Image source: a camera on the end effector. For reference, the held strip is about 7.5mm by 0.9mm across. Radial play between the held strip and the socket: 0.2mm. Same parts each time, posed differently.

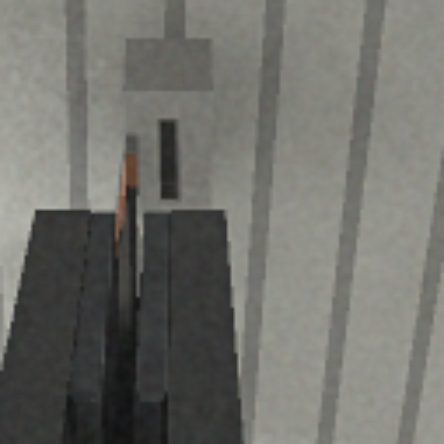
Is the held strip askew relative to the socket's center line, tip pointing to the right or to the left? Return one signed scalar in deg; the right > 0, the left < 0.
-2
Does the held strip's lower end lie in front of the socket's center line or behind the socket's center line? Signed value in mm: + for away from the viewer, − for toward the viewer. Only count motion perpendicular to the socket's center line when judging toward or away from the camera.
+1
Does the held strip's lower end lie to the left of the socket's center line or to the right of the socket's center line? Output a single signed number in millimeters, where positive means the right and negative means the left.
-4
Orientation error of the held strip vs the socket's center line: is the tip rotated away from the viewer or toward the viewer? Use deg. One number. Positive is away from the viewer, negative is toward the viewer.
+9
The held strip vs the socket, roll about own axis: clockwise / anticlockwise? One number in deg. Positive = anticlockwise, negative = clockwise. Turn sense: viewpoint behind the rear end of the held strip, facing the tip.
-9
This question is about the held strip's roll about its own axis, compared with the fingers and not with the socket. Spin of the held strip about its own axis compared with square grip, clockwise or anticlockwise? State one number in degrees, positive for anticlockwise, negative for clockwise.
-9

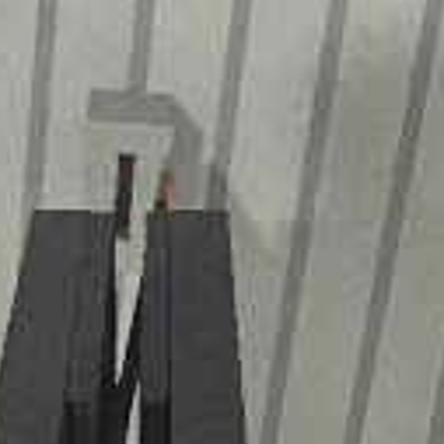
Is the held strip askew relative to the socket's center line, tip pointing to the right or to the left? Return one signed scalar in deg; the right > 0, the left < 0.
+6
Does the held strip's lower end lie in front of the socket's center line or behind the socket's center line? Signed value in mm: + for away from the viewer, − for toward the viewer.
-1
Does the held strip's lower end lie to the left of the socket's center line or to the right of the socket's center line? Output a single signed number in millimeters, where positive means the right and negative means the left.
+4
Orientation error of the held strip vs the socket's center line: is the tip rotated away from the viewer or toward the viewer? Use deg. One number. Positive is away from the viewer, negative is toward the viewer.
+1
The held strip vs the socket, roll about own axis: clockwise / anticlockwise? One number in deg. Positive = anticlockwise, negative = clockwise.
-1
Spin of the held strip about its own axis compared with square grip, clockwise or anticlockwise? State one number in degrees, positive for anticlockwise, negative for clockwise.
-6

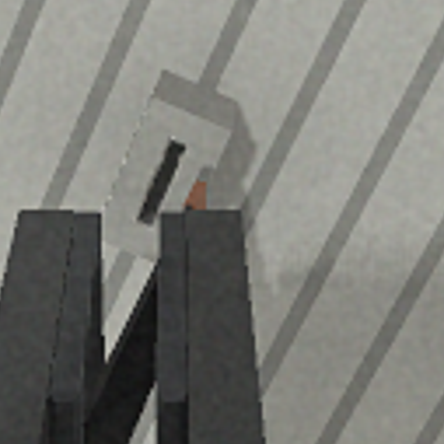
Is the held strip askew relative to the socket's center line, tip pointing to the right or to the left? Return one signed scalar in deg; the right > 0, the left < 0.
+5
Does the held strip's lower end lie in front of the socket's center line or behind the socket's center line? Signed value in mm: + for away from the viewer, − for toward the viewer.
0
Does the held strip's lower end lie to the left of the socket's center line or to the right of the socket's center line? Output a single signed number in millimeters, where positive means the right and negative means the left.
+4
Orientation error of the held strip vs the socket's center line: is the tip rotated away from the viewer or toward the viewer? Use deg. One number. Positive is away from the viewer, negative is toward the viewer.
+1
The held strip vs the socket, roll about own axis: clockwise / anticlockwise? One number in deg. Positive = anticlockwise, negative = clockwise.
+22
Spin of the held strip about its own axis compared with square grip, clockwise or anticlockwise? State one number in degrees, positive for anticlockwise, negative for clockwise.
0

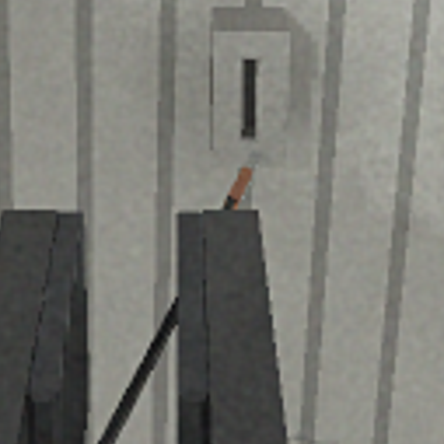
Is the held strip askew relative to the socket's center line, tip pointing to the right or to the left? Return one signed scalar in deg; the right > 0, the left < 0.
+14
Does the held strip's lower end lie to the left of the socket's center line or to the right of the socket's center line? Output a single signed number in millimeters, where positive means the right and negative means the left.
-2
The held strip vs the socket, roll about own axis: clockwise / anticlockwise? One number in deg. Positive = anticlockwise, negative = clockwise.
-22
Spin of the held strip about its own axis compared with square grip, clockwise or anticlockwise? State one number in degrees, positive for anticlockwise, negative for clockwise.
-21

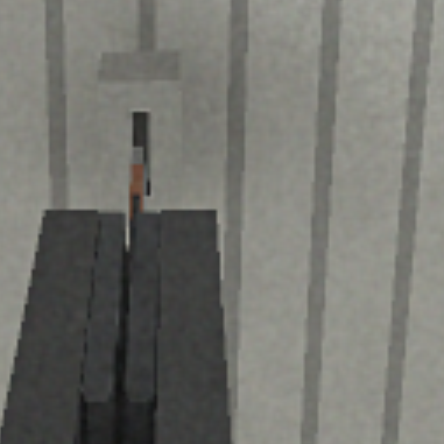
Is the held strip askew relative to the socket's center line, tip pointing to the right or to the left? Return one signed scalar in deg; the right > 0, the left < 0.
0
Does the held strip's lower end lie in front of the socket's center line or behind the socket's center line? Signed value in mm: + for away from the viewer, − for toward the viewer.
0
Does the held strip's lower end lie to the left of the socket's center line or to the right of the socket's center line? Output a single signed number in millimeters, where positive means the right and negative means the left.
0
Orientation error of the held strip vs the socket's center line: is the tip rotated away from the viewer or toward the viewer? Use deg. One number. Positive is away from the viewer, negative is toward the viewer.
0
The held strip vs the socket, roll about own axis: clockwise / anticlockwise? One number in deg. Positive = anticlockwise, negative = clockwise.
-1
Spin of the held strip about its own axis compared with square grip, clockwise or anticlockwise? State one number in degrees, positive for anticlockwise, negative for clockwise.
0

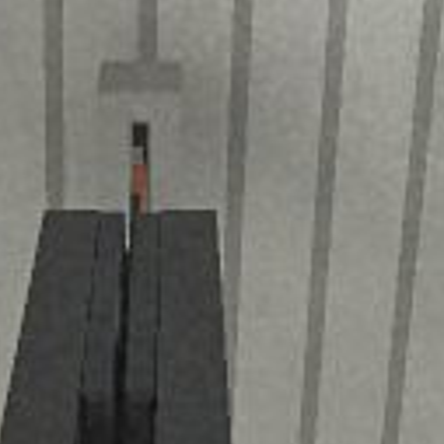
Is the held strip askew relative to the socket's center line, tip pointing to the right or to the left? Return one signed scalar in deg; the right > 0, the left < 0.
0
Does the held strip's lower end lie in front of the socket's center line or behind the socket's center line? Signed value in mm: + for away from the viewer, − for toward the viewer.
0
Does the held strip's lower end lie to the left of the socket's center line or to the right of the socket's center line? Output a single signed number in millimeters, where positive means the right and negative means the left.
0
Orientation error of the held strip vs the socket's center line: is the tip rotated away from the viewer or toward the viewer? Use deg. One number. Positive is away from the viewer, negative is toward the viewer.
0
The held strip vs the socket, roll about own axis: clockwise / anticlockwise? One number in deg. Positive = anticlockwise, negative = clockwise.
0
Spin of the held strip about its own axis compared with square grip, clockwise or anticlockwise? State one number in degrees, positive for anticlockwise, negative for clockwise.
0

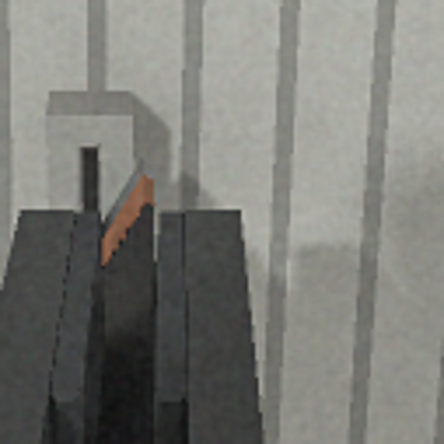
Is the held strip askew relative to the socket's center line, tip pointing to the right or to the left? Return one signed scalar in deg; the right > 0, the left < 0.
0
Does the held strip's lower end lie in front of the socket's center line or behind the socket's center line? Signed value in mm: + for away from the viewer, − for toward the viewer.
0
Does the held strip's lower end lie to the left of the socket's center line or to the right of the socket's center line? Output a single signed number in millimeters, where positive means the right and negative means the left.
+3
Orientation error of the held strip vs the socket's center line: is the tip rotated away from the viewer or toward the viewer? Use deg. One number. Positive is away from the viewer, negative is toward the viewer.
-4
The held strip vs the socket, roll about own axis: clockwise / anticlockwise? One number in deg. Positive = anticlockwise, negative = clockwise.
-31
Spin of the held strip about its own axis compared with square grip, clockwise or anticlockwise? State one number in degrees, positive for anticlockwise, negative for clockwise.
-31

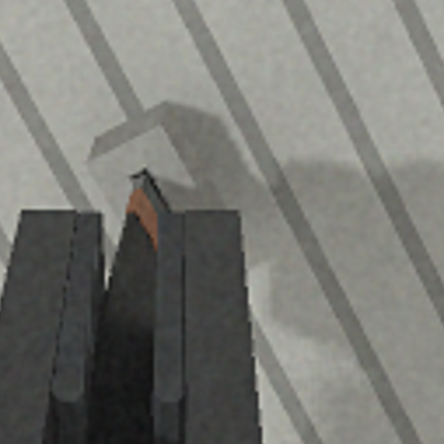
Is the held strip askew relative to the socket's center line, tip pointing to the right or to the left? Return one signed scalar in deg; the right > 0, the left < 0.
0
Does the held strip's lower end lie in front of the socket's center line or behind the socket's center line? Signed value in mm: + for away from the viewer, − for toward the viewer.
0
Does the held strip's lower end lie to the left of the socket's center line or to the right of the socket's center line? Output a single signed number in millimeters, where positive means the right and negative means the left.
0
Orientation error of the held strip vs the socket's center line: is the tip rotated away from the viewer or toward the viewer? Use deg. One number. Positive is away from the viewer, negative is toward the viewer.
0
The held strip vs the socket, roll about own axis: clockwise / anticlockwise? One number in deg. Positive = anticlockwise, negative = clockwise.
0
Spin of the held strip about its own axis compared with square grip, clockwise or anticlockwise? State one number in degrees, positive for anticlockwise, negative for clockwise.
+29
